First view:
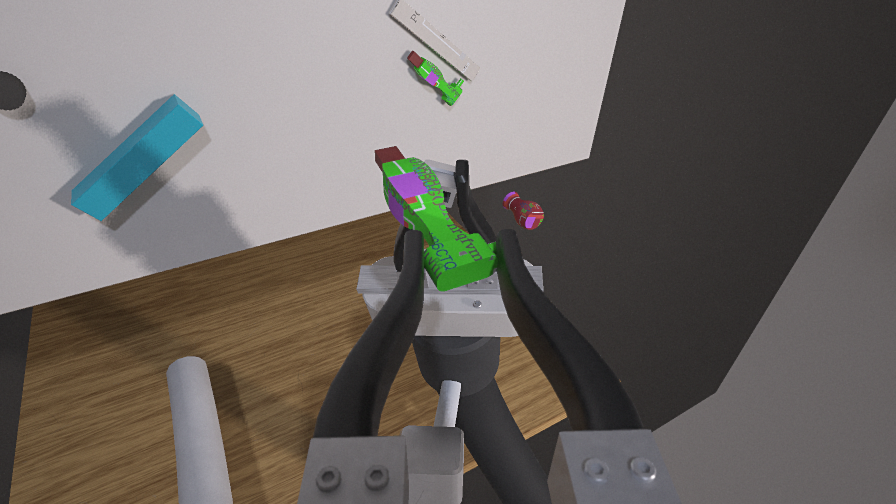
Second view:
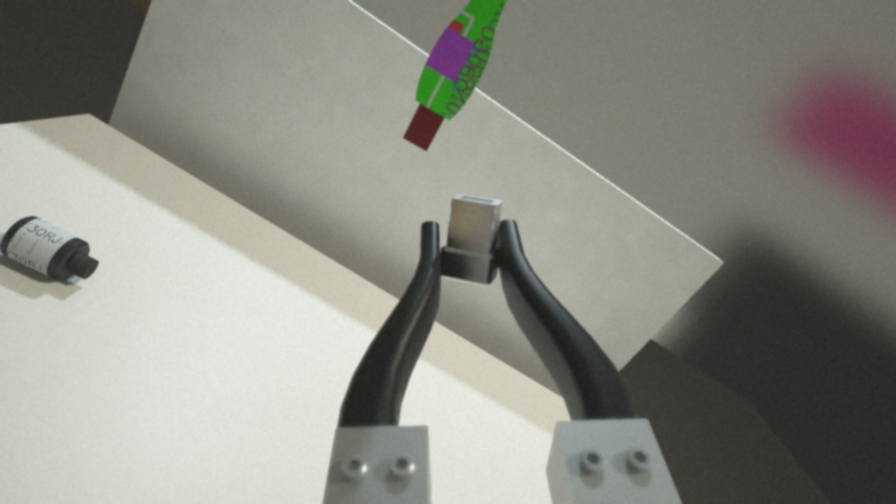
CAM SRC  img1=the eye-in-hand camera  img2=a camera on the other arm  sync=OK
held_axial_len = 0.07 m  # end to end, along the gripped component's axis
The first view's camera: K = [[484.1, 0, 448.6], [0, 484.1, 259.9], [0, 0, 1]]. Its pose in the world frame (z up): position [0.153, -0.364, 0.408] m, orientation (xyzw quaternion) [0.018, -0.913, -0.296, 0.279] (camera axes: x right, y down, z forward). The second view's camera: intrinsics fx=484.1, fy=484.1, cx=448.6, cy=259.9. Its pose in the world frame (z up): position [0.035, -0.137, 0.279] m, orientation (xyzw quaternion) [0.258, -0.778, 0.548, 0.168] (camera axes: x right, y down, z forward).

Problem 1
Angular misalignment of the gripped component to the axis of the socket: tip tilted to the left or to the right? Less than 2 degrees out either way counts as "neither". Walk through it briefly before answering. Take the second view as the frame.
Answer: Tip at (415, 143)
30 mm back along its center line: (460, 57)
If it were straight, that would be at (424, 44)
The difference has a component of 37.8 px to the right
At about 3.28 px/mm, that's 37.8 / 3.28 = 11.5 mm
Its tail end leans asin(11.5 / 30) = 23° that way, so its tip points to the left
Answer: left

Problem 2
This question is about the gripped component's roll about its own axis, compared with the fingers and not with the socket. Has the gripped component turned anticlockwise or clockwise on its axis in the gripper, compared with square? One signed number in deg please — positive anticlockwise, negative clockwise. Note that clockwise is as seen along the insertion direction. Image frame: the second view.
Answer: -3

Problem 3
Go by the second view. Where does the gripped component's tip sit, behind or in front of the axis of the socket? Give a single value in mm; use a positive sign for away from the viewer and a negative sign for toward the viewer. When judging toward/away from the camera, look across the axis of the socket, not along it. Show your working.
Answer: The second view: tip at (415, 143), socket at (477, 199)
The first view: tip at (385, 153), socket at (439, 195)
Let g be the gap along the axis, d the offset away from the second view's camera, and s the offset to the right in the second view
s ≈ -20.8 mm
In the second view it looks 15.7 mm out along the axis: 0.99 g + 0.17 d + 0.01 s = 15.7
In the first view it looks -17.9 mm out along the axis: 0.44 g - 0.9 d + 0.05 s = -17.9
Solving: g = 11.9 mm, d = 24.5 mm
Answer: 24.5

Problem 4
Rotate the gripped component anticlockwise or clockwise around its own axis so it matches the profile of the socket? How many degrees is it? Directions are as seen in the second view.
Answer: clockwise, 15 degrees

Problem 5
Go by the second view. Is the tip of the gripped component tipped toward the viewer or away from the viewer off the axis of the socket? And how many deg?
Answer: away, 13 degrees

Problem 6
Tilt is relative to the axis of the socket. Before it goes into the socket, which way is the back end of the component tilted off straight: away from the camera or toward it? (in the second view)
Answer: The back end is tilted 13° toward the camera.

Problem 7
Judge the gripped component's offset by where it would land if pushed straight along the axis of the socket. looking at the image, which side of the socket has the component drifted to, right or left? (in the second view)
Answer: left

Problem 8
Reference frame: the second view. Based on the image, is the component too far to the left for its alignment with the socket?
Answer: Yes
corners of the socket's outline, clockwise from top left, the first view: (430, 187), (451, 192), (447, 202), (427, 198)
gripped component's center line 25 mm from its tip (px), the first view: (410, 189)
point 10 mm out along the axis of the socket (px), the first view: (440, 205)
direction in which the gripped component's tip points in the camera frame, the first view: [-0.44, -0.65, 0.62]
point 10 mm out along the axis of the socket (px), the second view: (482, 164)
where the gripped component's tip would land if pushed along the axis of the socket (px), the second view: (412, 179)
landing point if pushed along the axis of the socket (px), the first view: (387, 142)

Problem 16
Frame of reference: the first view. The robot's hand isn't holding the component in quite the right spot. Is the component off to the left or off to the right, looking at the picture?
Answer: It's off to the left.
